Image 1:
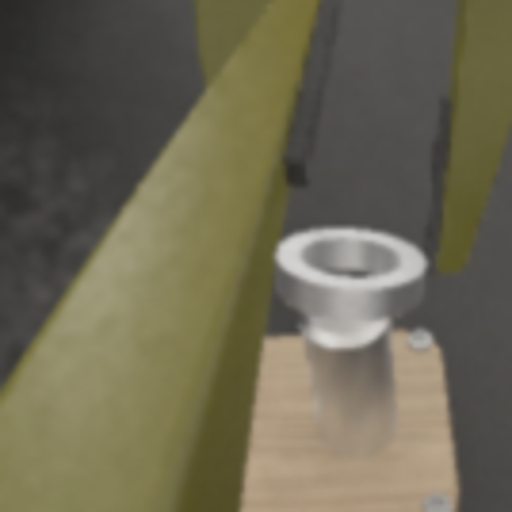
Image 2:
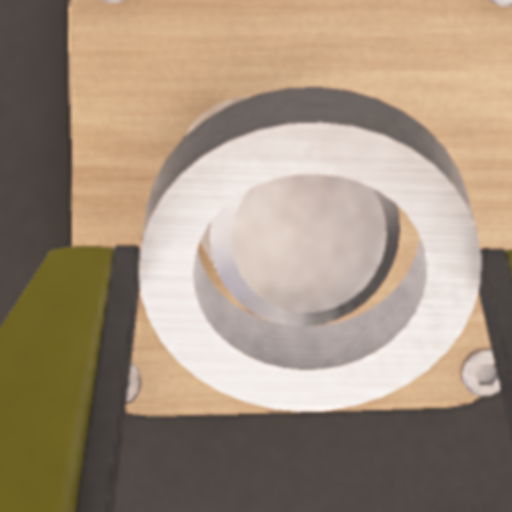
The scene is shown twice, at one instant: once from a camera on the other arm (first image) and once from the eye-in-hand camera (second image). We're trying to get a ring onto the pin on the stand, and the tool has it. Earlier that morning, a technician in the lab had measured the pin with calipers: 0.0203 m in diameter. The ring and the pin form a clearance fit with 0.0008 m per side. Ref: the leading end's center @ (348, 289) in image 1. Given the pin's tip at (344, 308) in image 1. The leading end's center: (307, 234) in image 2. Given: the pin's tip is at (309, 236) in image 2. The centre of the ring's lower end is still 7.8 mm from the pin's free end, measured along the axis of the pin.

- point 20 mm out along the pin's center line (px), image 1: (336, 243)
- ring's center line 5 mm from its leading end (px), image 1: (350, 268)
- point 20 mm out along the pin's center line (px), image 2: (348, 278)
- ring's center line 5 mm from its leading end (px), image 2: (309, 261)
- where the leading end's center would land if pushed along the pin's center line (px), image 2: (294, 220)
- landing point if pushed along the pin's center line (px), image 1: (351, 313)
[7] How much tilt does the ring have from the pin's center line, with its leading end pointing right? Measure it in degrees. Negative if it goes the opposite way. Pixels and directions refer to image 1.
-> -8.5
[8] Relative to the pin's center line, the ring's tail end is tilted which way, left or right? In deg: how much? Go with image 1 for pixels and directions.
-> 8.5° right
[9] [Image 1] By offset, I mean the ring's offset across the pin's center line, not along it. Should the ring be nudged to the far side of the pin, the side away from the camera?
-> Yes
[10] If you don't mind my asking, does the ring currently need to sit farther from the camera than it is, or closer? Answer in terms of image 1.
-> farther
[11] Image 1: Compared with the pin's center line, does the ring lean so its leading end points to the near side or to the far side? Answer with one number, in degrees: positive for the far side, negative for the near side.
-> -20.3
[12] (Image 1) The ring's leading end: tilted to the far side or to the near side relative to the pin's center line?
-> near side
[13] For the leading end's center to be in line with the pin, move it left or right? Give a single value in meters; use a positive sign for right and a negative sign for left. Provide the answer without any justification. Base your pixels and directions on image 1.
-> -0.0015
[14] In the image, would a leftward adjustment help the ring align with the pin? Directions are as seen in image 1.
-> Yes
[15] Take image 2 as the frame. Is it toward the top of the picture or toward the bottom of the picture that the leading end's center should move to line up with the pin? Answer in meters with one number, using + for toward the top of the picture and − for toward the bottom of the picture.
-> -0.0017
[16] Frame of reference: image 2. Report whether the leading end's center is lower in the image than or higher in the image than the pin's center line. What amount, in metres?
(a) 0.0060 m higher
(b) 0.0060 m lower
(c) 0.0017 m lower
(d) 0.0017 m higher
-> d
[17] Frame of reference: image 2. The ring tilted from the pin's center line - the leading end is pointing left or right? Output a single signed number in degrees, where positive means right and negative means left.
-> 7.6
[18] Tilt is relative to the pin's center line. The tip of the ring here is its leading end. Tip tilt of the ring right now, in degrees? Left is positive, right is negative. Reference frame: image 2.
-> -7.6°
